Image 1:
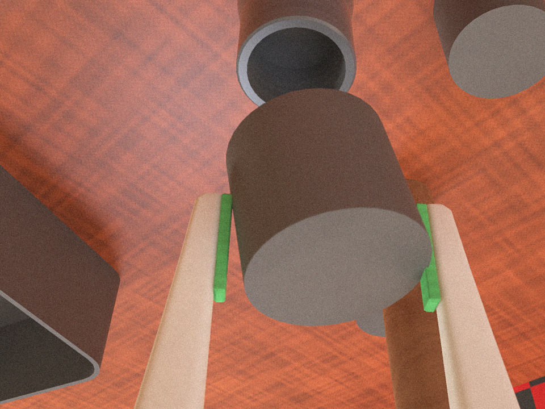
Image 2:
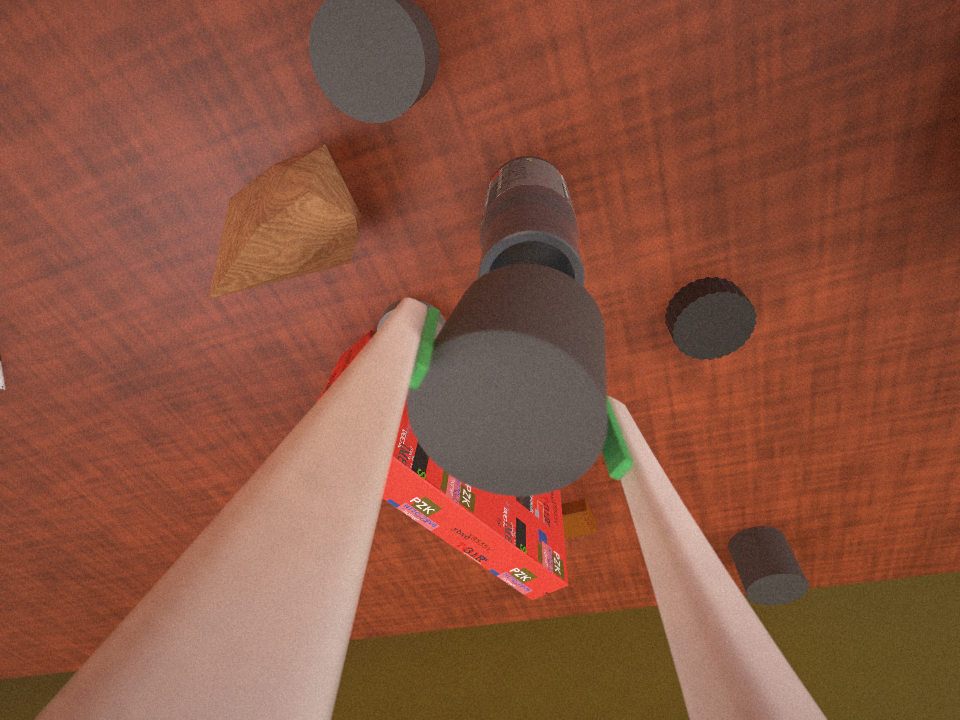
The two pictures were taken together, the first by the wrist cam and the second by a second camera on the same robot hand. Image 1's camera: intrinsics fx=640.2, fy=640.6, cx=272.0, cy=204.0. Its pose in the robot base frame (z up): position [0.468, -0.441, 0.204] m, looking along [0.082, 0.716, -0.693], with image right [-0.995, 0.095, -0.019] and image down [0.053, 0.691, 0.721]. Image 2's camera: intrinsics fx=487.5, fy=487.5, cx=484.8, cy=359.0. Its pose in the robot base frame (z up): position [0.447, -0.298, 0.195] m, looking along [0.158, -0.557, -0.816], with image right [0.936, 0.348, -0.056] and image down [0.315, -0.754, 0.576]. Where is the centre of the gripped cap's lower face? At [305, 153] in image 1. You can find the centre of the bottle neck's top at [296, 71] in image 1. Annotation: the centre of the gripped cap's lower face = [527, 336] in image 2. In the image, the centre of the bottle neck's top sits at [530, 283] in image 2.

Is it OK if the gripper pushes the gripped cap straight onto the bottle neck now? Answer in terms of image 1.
No. Swing the gripped cap's rear end 10 deg left, pivoting on its leading end. Move the gripped cap 1.8 mm left. Then push it straight on.
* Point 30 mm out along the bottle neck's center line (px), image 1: [297, 154]
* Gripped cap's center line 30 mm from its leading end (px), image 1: [336, 266]
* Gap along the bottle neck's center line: 28.9 mm
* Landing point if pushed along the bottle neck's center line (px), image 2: [525, 278]
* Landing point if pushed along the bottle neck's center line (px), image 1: [303, 73]

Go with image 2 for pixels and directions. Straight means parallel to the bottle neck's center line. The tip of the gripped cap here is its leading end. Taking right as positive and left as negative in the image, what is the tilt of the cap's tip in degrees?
8°

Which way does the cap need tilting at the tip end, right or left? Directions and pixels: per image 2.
Left

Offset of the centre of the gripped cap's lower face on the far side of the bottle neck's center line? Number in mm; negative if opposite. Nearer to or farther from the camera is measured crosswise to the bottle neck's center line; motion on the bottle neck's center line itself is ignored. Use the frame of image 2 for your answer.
-1.3
